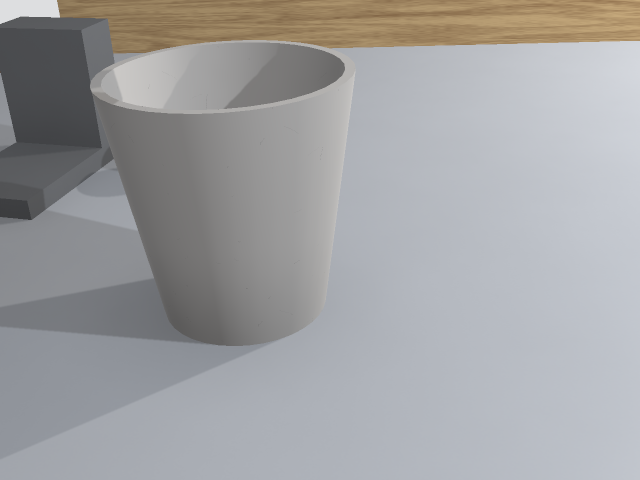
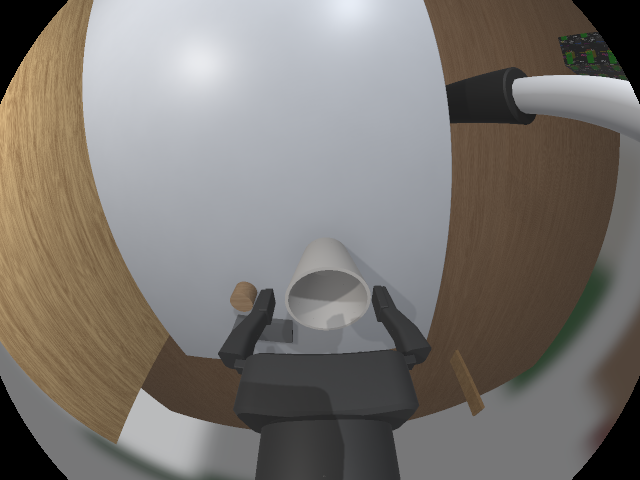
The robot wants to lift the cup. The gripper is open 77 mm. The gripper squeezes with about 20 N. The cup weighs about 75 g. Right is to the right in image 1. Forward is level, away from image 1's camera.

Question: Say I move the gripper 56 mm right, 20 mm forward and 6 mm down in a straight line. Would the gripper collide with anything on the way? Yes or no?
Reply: No
